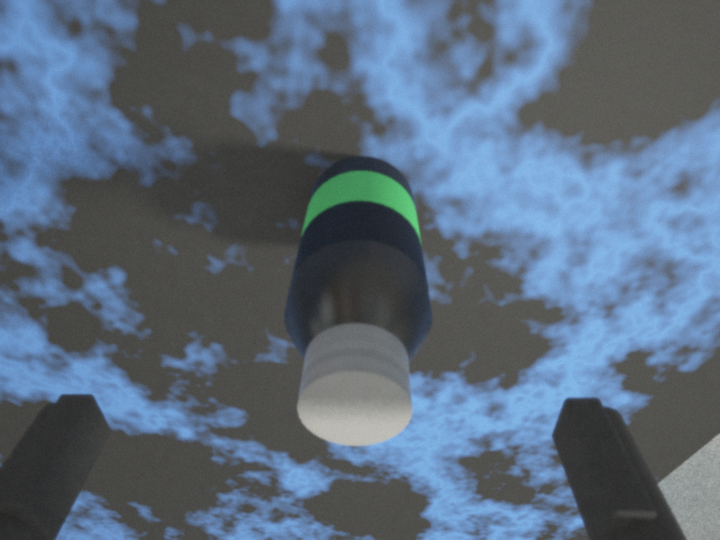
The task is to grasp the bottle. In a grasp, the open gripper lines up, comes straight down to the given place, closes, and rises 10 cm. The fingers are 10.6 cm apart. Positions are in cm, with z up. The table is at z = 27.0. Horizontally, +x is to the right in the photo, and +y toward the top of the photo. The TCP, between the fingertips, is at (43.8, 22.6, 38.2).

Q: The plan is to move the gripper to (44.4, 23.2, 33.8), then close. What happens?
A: It's held firmly, and lifts cleanly.
